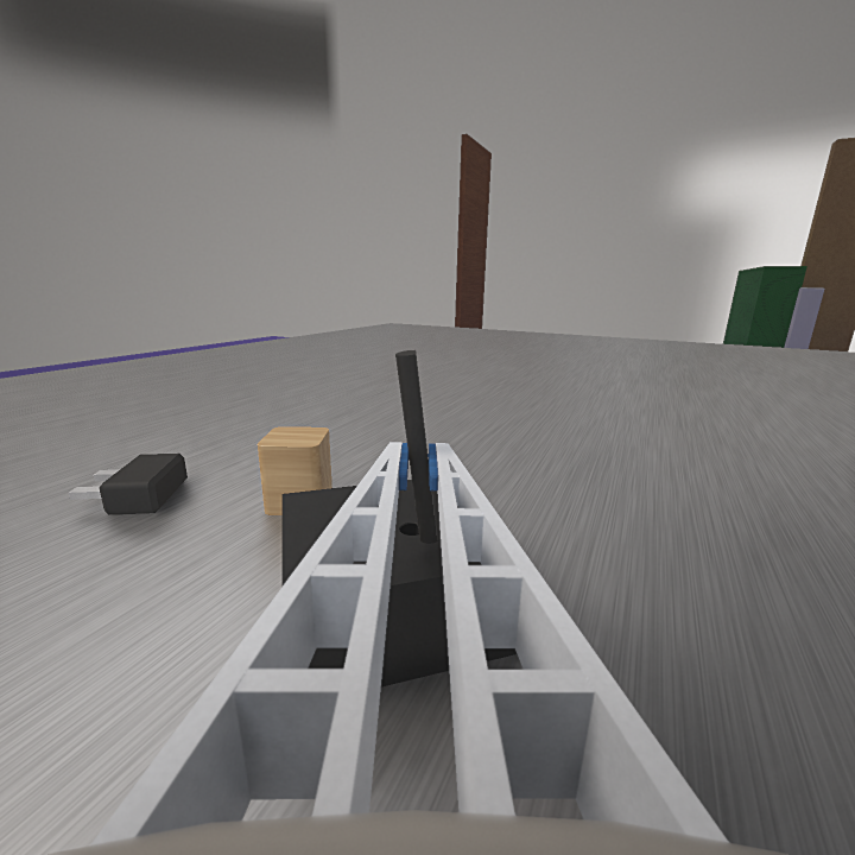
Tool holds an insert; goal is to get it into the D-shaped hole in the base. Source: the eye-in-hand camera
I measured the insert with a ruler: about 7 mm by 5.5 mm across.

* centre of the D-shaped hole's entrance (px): [411, 528]
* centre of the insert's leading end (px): [430, 536]
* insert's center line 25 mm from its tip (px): [421, 464]
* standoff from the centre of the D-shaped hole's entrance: 3.7 mm
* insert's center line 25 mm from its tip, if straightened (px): [432, 463]
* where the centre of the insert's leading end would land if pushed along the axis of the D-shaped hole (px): [430, 547]
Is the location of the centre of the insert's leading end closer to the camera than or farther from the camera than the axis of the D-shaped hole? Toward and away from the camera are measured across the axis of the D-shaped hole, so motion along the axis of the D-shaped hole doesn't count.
closer
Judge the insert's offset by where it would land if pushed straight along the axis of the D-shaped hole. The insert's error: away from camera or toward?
Toward the camera.
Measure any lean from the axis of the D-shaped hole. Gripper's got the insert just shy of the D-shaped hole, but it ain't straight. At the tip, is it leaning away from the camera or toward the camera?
Away
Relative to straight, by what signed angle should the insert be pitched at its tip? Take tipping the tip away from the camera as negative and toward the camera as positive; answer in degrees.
+2°
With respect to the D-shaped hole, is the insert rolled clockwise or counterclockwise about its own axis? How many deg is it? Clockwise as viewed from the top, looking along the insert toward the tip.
16° clockwise
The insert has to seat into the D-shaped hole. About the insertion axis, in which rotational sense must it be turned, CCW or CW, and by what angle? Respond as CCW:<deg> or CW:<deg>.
CCW:16
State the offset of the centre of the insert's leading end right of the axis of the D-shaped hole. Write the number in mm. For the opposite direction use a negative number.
+6.1
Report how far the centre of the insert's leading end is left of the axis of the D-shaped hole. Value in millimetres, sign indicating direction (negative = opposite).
-6.1
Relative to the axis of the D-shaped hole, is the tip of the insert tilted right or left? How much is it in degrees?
7° right
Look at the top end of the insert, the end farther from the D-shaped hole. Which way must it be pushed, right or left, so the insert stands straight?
Right
